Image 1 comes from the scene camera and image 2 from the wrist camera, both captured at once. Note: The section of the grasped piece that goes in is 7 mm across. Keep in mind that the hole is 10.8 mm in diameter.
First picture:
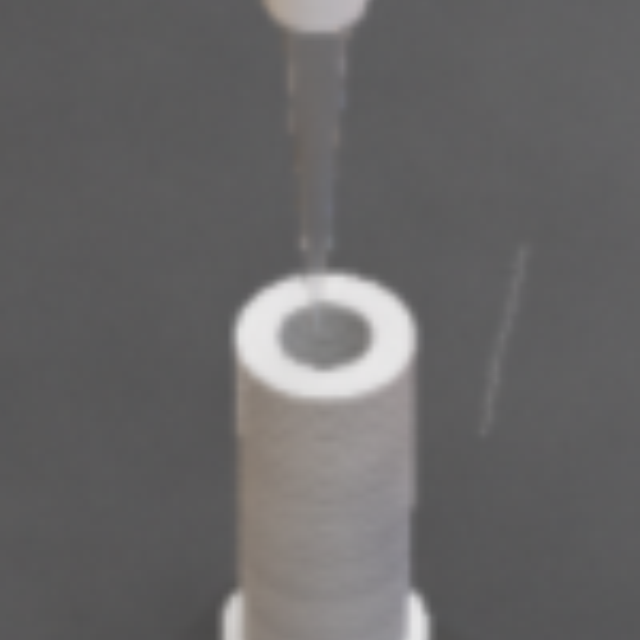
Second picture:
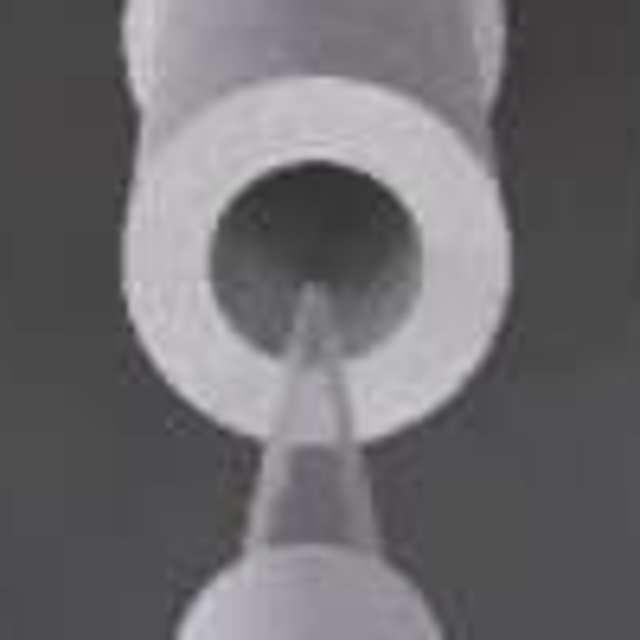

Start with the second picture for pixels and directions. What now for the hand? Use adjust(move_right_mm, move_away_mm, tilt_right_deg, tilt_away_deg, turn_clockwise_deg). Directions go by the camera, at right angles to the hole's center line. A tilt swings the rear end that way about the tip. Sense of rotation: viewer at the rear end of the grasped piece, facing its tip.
adjust(0.1, -1.3, 0, 0, 0)
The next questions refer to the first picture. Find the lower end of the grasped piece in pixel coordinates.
[314, 323]
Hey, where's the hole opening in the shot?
[325, 335]
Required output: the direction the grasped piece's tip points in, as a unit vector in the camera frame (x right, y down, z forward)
[-0.02, 0.75, 0.66]
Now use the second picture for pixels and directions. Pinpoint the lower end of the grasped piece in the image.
[315, 297]
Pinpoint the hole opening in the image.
[316, 264]
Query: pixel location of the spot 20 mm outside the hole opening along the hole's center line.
[317, 398]
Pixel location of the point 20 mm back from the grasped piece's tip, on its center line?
[313, 436]
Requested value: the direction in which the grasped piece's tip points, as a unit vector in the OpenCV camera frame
[0.00, -0.30, 0.95]
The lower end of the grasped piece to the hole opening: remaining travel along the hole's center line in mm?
1.2 mm
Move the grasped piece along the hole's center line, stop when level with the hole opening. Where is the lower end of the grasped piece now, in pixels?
[315, 290]
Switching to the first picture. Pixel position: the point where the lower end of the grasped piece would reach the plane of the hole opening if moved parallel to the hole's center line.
[314, 331]
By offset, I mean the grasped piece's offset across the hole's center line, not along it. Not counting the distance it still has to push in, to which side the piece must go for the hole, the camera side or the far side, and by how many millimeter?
To the camera side, 0.7 mm.
